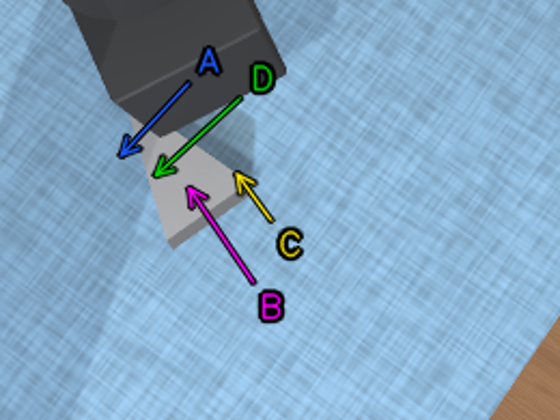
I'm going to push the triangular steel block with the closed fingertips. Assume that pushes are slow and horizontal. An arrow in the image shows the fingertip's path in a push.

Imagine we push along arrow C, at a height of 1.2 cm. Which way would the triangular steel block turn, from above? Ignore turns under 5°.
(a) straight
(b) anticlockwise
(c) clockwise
b

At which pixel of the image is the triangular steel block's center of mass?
(182, 178)

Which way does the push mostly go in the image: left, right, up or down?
up
